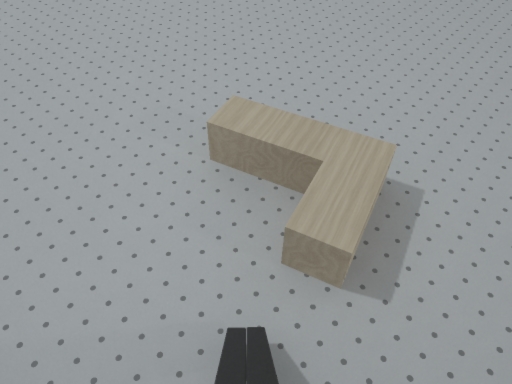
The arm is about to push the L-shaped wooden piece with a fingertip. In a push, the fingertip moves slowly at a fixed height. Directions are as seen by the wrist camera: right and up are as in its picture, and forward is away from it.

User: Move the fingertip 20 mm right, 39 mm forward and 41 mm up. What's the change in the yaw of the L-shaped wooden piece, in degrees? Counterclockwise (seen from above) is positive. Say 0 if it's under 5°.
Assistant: 0
